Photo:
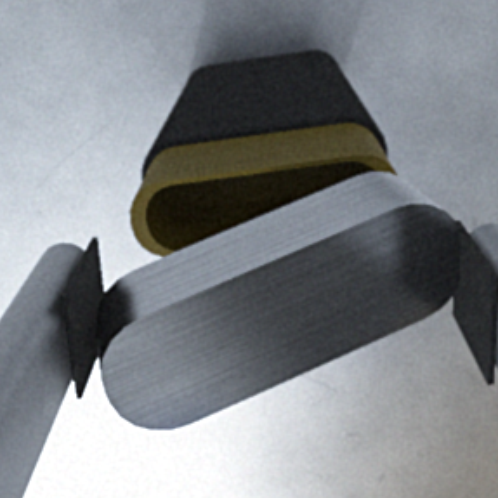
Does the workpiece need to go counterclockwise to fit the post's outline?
No
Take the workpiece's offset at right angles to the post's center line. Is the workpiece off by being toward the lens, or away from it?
Away from the lens, 2.7 mm.
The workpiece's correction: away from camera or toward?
Toward the camera.
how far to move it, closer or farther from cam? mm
closer, 2.7 mm
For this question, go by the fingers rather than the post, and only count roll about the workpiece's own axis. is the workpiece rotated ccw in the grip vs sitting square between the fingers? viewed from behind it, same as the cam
yes
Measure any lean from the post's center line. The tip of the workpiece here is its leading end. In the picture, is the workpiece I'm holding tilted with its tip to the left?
Yes
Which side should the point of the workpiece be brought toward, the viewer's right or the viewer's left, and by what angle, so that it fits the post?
The viewer's right, 15°
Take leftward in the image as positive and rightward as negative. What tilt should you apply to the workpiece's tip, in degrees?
-15°
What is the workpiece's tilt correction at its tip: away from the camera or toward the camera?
The tip needs 3° away from the camera.
